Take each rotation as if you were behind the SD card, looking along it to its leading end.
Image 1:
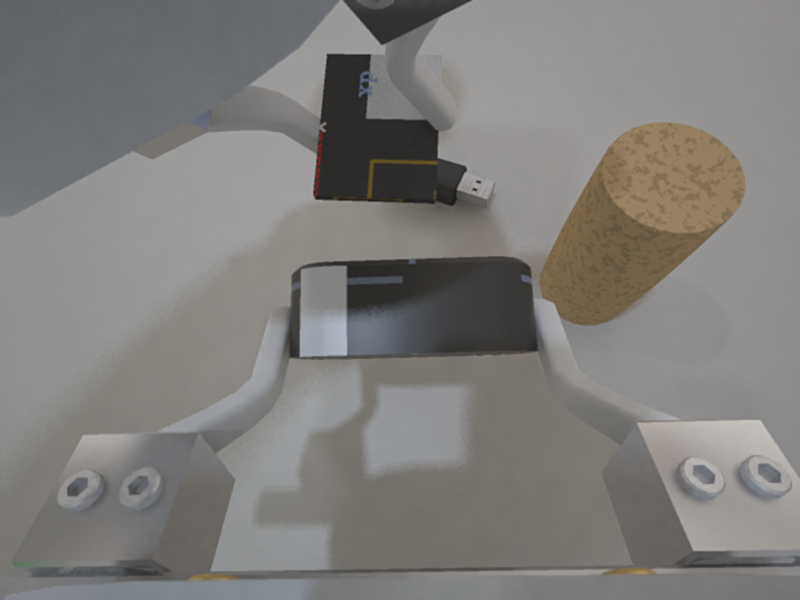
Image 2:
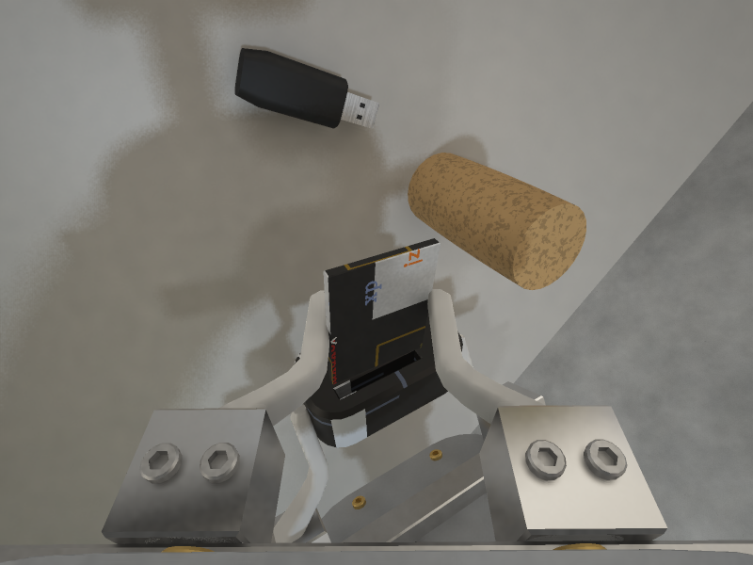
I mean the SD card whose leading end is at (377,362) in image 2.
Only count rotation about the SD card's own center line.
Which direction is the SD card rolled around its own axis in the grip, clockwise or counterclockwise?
counterclockwise
